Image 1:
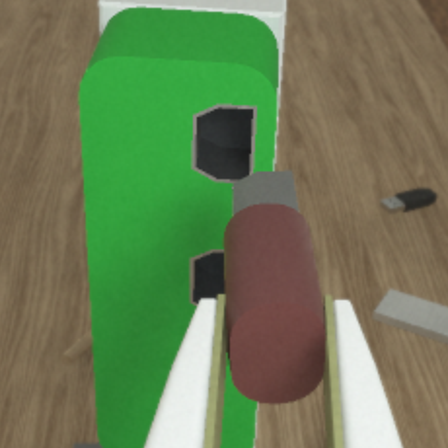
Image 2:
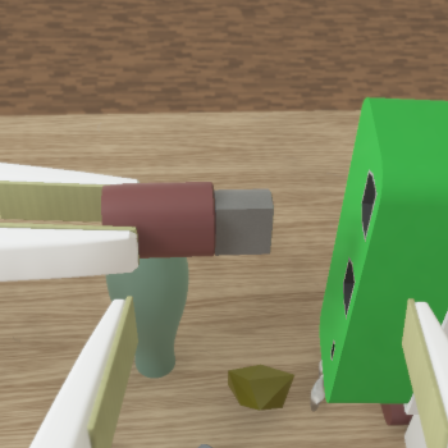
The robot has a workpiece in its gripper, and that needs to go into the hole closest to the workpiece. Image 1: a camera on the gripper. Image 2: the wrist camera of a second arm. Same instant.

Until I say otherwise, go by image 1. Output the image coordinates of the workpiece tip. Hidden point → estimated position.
[262, 208]
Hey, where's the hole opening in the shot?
[223, 144]
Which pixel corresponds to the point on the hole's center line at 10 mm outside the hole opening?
[221, 163]
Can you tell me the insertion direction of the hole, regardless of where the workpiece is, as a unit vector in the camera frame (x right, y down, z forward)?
[0.01, -0.56, 0.83]
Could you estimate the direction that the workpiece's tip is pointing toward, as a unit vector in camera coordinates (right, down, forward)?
[-0.06, -0.57, 0.82]
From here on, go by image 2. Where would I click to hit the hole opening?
[367, 202]
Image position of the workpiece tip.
[270, 218]
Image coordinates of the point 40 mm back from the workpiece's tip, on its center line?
[136, 221]
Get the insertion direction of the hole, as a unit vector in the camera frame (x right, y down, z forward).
[1.00, 0.02, 0.07]
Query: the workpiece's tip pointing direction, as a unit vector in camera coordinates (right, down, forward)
[0.99, -0.03, 0.12]
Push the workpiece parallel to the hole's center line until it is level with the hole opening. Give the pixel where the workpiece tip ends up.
[372, 221]
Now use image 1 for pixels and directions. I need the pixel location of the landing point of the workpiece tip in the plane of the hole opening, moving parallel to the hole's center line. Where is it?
[264, 142]
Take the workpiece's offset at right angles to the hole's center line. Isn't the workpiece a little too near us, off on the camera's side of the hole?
Yes
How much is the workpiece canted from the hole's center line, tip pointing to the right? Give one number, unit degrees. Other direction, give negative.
-4
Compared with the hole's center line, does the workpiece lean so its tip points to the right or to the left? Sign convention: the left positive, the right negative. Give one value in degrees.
4
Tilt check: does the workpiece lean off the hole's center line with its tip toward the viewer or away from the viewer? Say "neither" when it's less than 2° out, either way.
neither
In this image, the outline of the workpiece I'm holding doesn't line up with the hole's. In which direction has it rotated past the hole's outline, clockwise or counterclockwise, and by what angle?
Counterclockwise, 3°.
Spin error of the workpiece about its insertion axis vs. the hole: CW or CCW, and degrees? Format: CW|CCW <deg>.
CCW 3
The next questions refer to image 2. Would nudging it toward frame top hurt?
No
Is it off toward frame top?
No
